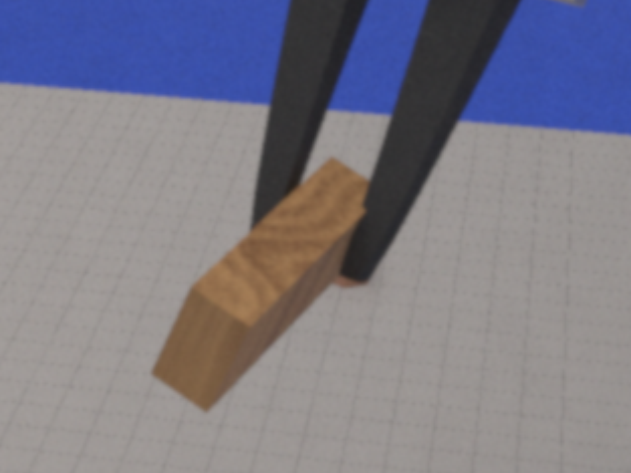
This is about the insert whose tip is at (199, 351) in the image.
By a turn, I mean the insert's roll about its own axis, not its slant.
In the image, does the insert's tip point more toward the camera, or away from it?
toward

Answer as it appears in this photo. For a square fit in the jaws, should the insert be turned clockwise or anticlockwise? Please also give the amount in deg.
anticlockwise, 23 deg
